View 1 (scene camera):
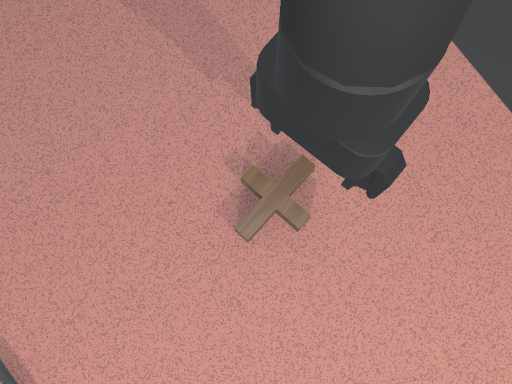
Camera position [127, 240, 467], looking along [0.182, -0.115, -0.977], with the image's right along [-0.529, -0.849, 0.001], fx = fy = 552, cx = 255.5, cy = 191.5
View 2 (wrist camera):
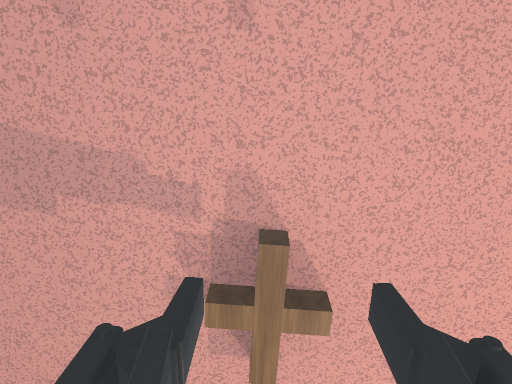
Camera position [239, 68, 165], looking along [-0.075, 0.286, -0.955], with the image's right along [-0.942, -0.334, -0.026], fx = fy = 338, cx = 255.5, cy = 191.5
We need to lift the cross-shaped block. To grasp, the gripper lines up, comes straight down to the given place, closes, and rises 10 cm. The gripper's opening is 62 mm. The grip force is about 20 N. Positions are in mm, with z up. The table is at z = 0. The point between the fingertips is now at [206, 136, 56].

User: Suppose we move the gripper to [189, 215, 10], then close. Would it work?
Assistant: Yes.

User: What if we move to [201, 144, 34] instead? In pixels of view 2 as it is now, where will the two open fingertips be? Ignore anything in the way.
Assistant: [217, 284] and [357, 288]

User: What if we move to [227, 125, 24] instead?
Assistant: [178, 220] and [315, 223]
